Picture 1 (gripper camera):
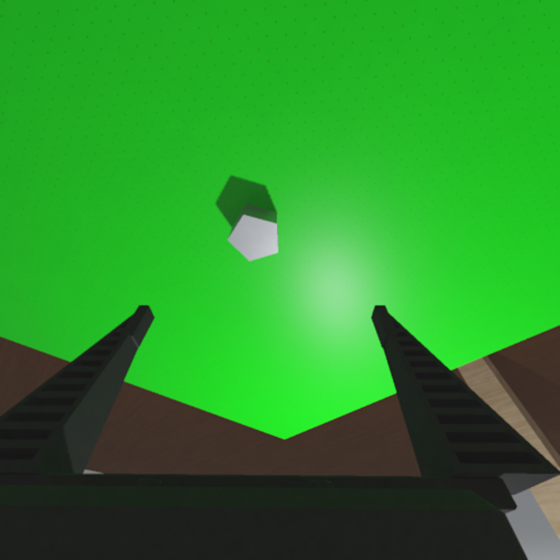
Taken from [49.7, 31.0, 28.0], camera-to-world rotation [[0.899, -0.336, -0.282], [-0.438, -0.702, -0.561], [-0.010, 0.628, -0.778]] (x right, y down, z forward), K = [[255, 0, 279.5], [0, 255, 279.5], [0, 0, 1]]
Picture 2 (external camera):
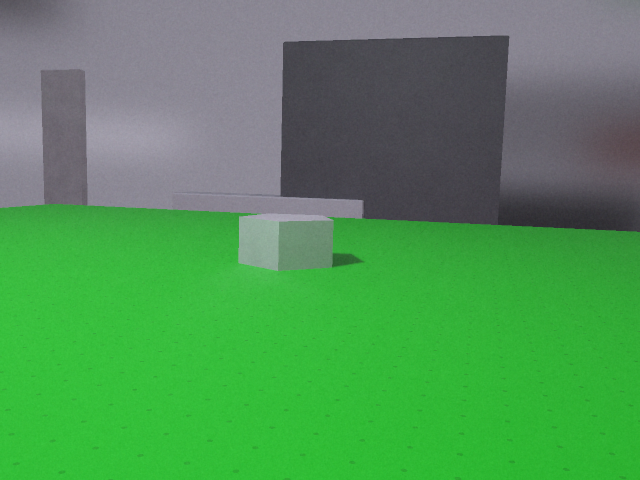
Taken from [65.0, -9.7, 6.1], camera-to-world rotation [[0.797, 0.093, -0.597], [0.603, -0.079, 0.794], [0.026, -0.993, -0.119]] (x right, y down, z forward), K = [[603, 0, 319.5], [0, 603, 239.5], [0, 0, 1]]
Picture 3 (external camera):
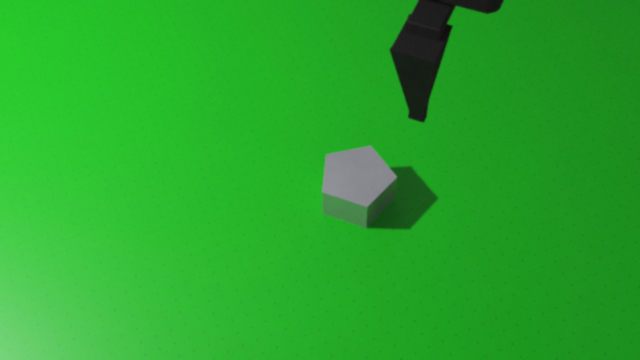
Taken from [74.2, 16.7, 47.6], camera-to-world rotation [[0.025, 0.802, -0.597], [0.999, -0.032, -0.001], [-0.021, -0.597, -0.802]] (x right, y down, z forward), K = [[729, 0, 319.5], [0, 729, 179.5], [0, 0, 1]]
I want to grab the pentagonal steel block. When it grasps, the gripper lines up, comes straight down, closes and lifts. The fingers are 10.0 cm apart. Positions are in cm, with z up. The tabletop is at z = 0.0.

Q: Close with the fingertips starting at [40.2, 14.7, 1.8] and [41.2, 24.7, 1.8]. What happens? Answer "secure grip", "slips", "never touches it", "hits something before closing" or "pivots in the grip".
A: secure grip
